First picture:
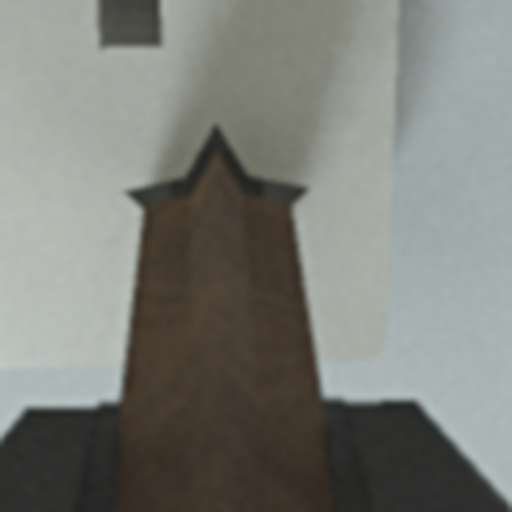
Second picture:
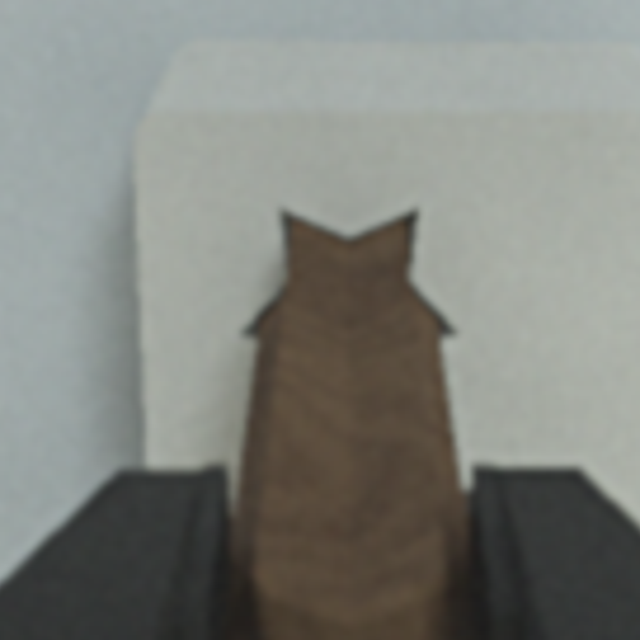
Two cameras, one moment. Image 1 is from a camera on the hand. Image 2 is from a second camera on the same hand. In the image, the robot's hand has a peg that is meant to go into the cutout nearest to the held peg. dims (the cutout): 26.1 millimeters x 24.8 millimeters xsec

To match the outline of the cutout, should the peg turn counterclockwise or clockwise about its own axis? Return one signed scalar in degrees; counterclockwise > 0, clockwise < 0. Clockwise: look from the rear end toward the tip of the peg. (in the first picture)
0
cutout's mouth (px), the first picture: (217, 218)
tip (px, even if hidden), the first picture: (218, 227)
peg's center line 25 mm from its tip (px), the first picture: (219, 291)
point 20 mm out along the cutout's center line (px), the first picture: (218, 267)
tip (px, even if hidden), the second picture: (349, 290)
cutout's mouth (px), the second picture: (349, 300)
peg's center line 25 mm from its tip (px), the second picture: (349, 357)
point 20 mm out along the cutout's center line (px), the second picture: (349, 353)
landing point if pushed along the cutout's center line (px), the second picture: (349, 290)
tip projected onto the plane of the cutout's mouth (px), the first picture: (218, 226)
